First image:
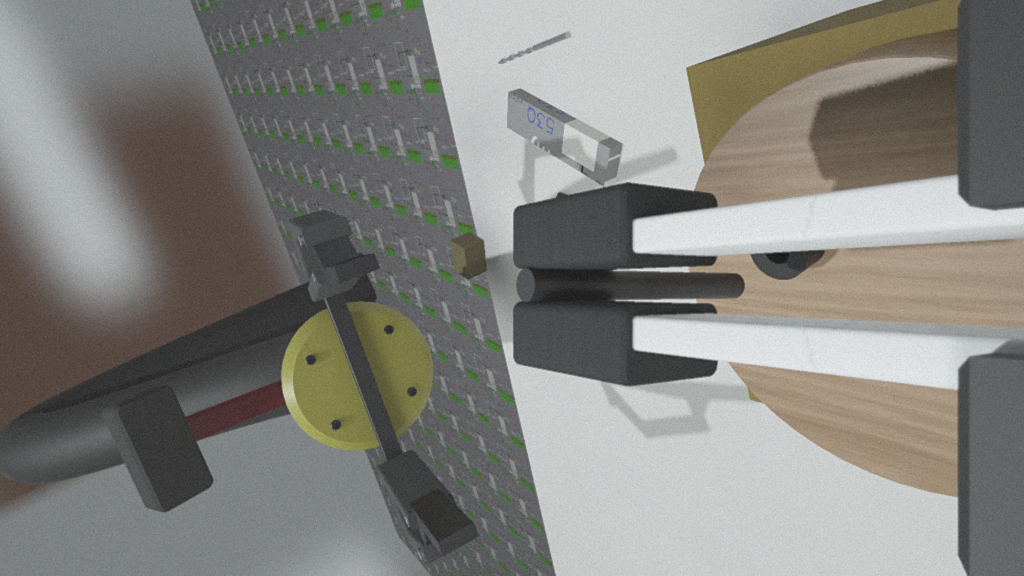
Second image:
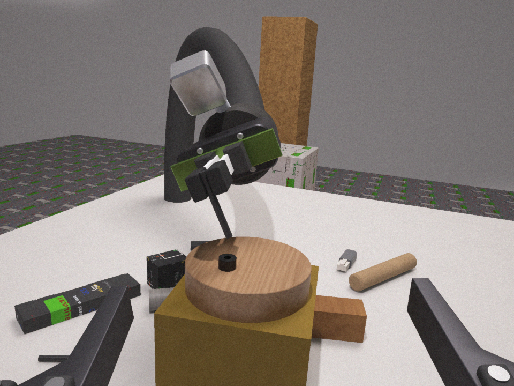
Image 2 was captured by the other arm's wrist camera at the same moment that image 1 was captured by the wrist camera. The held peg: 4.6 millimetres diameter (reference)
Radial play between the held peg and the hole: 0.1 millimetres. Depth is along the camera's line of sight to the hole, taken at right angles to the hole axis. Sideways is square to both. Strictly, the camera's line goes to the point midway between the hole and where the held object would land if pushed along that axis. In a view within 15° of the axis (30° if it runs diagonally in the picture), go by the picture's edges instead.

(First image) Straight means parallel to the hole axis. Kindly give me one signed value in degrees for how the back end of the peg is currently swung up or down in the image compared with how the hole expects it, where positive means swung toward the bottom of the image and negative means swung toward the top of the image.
-21°
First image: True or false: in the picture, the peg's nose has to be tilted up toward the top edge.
True
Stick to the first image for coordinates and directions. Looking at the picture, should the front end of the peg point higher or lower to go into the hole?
higher
